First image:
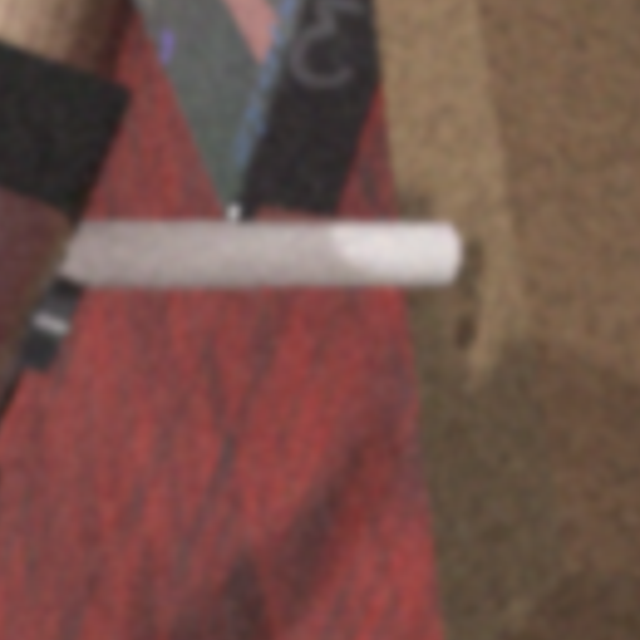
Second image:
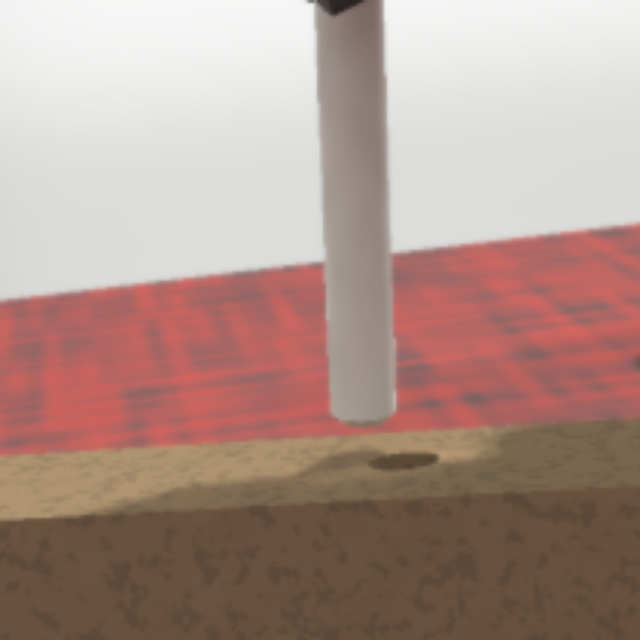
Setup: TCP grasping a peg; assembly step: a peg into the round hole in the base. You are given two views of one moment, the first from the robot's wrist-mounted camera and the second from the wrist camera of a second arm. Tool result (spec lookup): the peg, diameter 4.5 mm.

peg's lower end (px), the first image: (455, 254)
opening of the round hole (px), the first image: (468, 319)
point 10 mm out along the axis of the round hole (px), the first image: (344, 303)
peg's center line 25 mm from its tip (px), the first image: (120, 255)
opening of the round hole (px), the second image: (403, 461)
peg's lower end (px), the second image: (363, 420)
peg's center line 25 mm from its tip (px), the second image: (350, 48)
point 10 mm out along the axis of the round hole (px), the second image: (389, 313)
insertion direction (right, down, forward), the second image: [0.10, 0.94, 0.33]
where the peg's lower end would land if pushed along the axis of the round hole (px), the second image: (366, 451)
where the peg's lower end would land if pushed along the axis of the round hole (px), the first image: (482, 258)
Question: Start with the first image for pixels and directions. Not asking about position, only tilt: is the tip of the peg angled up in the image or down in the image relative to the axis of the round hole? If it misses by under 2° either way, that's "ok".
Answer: up
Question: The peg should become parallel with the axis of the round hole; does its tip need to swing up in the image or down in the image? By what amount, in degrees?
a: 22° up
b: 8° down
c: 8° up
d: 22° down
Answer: b
